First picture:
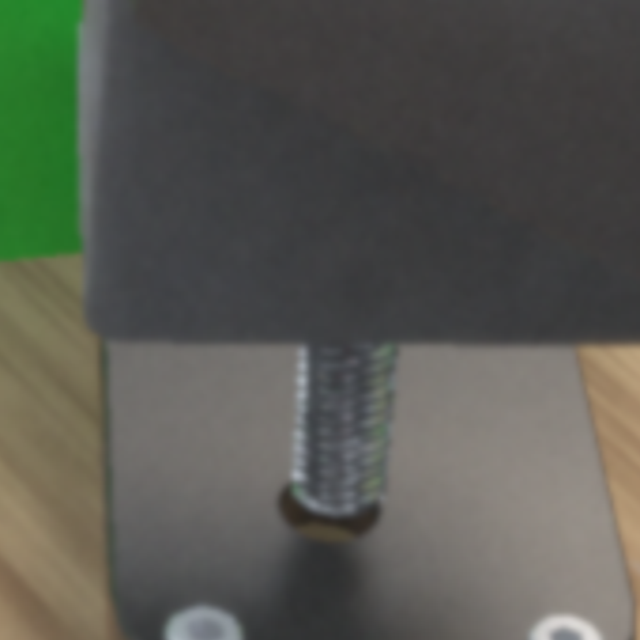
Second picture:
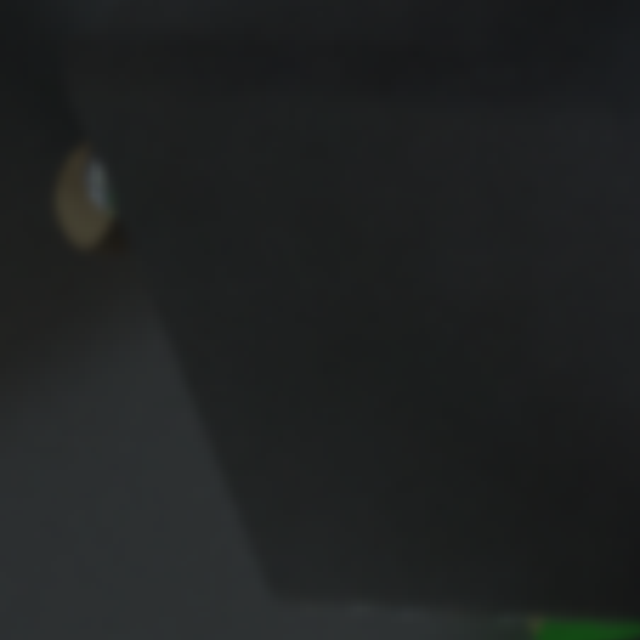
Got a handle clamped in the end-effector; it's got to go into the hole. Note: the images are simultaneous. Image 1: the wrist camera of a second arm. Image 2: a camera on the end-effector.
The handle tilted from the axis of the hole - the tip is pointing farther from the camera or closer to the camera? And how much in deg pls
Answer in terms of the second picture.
4° closer
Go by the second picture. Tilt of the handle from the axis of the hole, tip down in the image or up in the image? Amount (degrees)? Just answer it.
3° up
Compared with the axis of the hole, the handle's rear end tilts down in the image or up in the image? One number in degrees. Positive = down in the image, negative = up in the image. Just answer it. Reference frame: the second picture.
+3
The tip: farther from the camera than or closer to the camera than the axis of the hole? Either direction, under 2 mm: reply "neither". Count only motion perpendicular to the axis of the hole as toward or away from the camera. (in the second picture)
neither
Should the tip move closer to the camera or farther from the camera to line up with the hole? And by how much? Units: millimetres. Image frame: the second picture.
1 mm farther
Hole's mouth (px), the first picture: [329, 506]
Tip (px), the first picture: [339, 490]
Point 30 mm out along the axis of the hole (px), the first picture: [384, 102]
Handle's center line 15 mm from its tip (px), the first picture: [354, 282]
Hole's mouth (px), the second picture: [110, 196]
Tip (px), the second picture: [127, 165]
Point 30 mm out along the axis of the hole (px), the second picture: [475, 195]
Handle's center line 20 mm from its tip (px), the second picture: [390, 183]
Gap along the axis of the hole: 3 mm
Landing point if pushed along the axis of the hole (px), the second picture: [93, 166]
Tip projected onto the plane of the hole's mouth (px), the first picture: [334, 528]
